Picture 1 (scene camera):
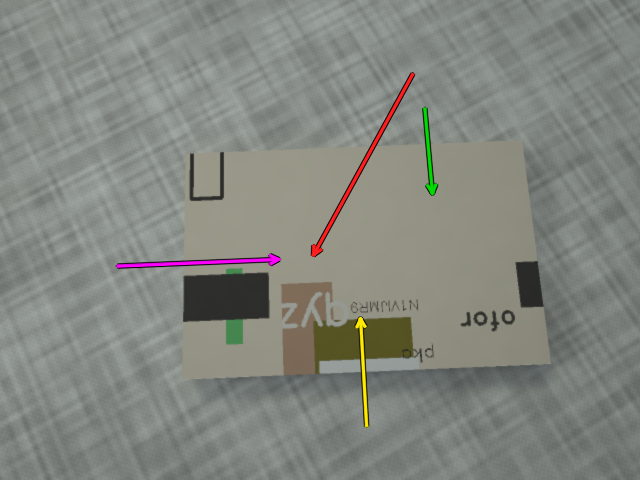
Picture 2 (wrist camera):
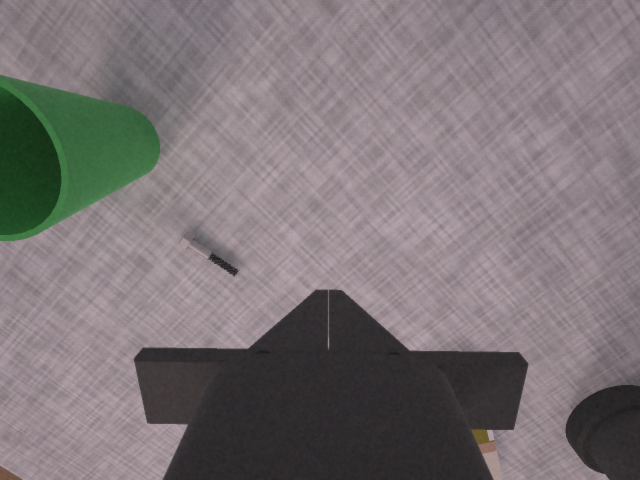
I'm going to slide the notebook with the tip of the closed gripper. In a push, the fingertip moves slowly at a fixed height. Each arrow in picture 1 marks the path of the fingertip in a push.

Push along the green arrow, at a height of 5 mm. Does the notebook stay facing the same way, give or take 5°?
No.
